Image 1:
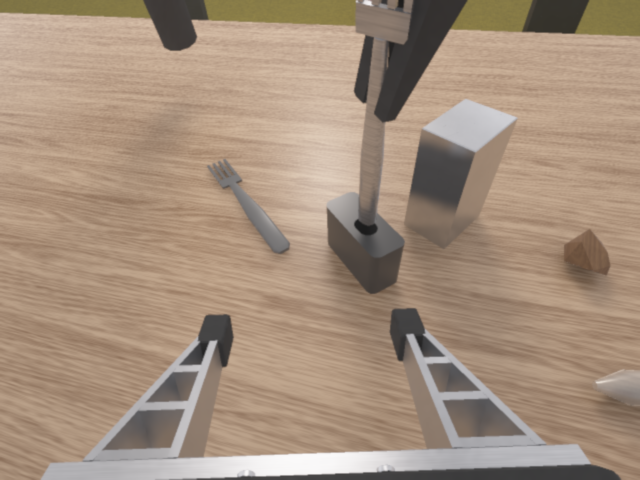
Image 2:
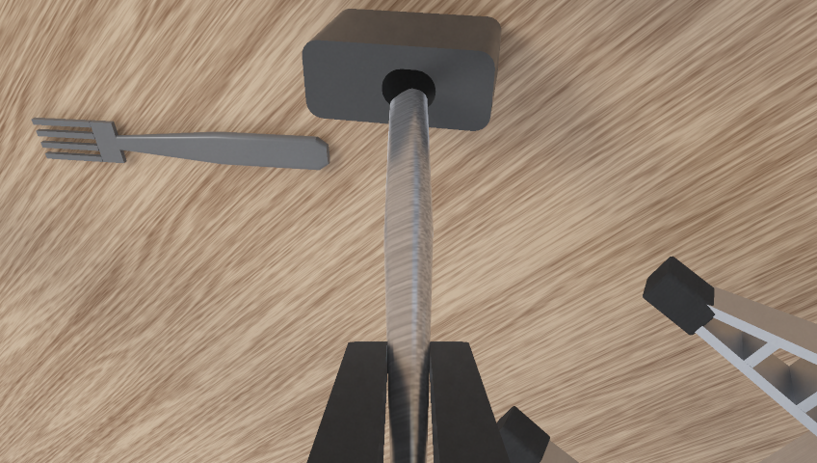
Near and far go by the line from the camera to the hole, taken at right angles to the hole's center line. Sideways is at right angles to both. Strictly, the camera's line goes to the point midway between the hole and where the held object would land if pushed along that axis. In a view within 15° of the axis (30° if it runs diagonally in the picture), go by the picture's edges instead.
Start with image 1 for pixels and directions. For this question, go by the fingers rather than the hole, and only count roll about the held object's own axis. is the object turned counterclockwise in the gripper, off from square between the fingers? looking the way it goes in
yes
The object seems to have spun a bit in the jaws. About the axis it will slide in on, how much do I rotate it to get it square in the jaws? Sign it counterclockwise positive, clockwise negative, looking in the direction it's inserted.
-30°
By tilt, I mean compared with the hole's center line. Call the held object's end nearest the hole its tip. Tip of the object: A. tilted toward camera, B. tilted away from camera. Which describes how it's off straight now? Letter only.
B
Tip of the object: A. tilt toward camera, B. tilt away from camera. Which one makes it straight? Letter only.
A
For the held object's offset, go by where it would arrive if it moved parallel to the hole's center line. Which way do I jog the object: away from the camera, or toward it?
away
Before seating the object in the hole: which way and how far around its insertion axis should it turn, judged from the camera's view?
clockwise 30°
